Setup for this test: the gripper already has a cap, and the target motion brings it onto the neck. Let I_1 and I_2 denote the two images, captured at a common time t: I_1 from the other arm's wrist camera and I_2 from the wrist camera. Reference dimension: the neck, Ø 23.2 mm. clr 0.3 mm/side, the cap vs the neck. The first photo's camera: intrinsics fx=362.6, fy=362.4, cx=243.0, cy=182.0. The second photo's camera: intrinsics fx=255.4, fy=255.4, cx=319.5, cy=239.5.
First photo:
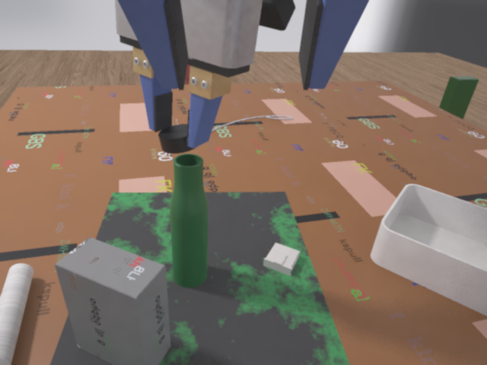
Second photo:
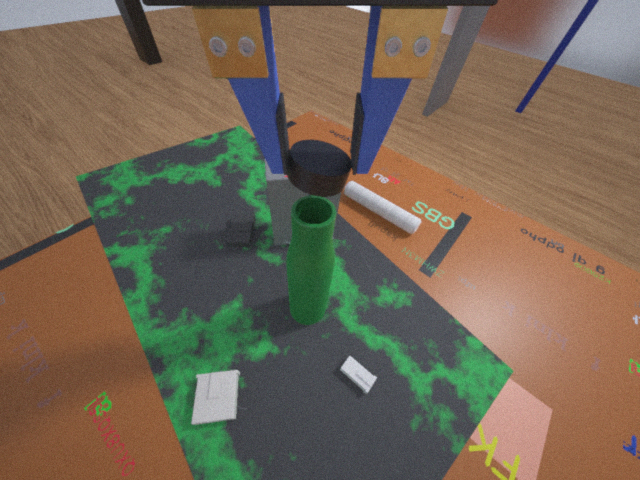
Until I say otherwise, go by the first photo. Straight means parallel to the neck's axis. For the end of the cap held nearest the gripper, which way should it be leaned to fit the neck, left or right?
right
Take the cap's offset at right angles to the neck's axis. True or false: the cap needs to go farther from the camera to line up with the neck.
True
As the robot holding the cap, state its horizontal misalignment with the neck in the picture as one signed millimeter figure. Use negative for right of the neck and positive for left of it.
+5.1 mm
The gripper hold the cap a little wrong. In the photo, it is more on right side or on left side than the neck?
Left side
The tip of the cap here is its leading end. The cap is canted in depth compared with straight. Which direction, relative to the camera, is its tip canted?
Toward the camera
